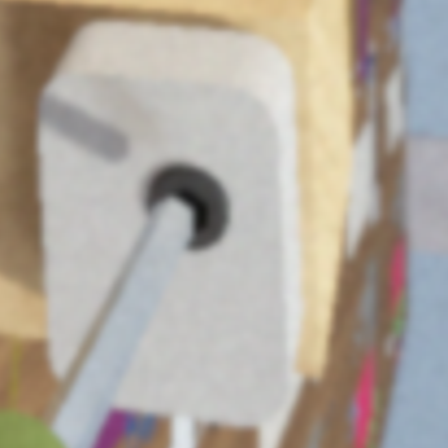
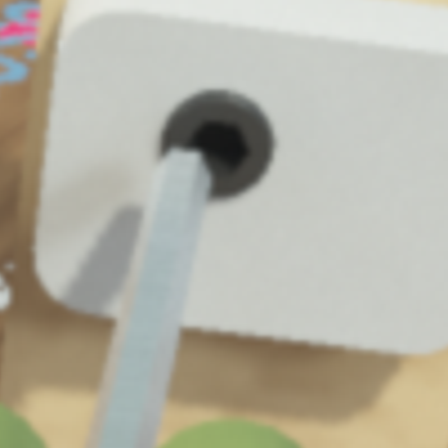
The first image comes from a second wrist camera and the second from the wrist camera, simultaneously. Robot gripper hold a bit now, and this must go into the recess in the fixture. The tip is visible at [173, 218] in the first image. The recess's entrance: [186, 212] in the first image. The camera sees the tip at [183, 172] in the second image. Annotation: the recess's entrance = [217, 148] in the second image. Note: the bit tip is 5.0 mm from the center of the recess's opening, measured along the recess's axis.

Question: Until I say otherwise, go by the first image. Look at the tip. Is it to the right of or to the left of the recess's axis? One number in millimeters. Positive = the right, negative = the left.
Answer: -1.0

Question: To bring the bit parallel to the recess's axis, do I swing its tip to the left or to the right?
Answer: left

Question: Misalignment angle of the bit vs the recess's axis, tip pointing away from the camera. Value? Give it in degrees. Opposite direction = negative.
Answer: 3

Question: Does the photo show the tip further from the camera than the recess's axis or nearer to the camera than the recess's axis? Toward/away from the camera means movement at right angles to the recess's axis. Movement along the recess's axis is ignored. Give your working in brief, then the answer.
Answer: The first image: tip at [173, 218], recess at [186, 212]
The second image: tip at [183, 172], recess at [217, 148]
Let g be the gap along the axis, d the offset away from the first image's camera, and s the offset to the right in the first image
s ≈ -1.0 mm
In the first image it looks 1.0 mm out along the axis: 0.57 g + 0.82 d = 1.0
In the second image it looks -2.5 mm across the axis (right is positive): 0.89 d + 0.46 s = -2.5
Solving: g = 5.1 mm, d = -2.3 mm
So: nearer

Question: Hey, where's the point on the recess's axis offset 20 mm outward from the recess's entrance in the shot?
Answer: [142, 354]

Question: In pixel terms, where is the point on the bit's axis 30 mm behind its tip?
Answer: [69, 426]

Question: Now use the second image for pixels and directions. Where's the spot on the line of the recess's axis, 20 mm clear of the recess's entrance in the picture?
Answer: [217, 259]

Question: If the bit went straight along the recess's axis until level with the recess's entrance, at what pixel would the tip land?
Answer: [184, 146]

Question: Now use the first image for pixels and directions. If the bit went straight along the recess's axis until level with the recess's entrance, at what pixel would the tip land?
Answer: [183, 187]

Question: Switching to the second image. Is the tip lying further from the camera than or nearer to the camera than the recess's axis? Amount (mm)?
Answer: nearer, 0.1 mm
